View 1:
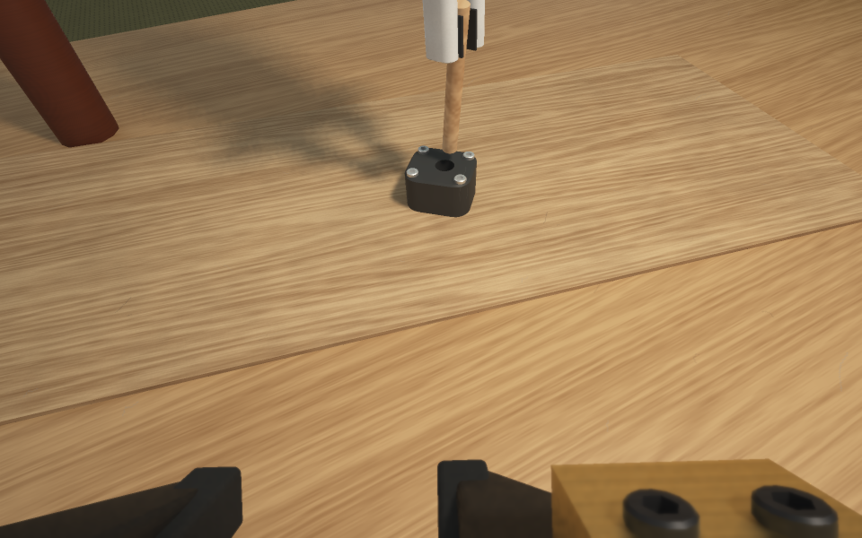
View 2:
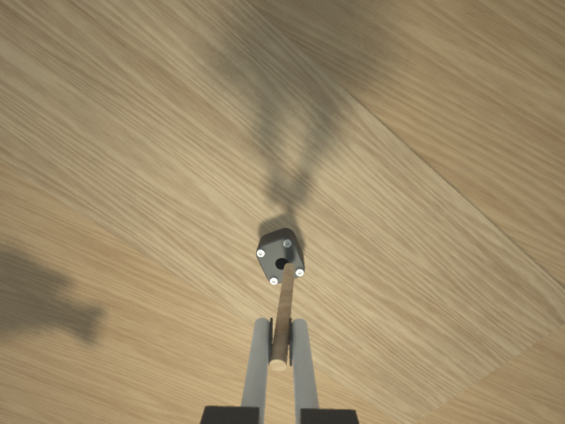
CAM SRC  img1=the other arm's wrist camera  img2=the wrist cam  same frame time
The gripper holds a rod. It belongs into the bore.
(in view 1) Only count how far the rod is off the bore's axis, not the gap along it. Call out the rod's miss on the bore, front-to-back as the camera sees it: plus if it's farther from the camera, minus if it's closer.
+5.7 mm
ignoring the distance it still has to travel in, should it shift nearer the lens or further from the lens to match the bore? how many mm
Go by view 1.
nearer the lens, 5.7 mm
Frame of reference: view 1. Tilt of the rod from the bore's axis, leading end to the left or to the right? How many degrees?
Left, 3°
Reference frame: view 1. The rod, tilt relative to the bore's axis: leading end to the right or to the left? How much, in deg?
Left, 3°
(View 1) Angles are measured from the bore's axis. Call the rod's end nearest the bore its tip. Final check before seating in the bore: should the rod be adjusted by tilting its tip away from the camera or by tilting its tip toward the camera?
It should be adjusted by tilting its tip 7° toward the camera.
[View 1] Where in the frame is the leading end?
(449, 148)
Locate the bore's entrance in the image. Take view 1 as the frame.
(444, 165)
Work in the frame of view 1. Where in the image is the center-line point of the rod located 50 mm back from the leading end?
(455, 66)
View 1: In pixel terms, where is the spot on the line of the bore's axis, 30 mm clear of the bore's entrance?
(444, 117)
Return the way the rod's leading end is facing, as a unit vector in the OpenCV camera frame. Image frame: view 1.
[-0.03, 0.58, 0.82]
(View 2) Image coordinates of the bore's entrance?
(281, 263)
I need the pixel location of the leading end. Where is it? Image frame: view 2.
(289, 267)
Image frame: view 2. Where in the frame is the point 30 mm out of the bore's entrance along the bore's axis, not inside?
(280, 284)
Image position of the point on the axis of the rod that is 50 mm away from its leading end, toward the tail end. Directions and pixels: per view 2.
(283, 318)
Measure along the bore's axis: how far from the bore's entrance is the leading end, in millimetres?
7.4 mm
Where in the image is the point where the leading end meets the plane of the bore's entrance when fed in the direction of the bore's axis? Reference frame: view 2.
(289, 262)
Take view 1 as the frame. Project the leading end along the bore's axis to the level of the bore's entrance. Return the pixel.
(449, 159)
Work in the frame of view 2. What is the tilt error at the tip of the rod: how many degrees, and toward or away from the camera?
7° toward the camera
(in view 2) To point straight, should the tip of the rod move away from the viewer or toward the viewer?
away
